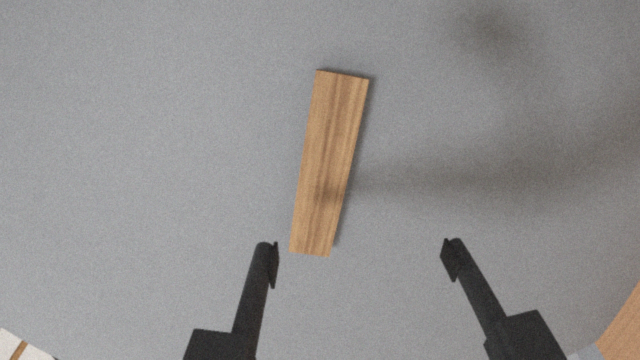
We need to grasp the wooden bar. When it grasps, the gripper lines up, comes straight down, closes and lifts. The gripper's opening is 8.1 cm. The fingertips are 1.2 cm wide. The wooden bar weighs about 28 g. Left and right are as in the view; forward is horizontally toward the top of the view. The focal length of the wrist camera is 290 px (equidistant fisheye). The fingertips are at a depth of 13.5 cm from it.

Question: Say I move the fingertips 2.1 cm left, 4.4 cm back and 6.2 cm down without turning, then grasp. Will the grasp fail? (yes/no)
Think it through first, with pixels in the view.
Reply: Open fingertips: (266, 244) and (374, 244)
Their height above the table: 0.4 cm
Way in: clear.
The fingers overlap it by 0.9 cm from their tips.
Width at the pads: 2.9 cm
Once gripped, the pads press on it head-on.
Weight: about 28 g
Center of mass: (323, 172), 6.0 cm horizontally from the middle of where it's gripped
The pads can hold that.
Answer: no
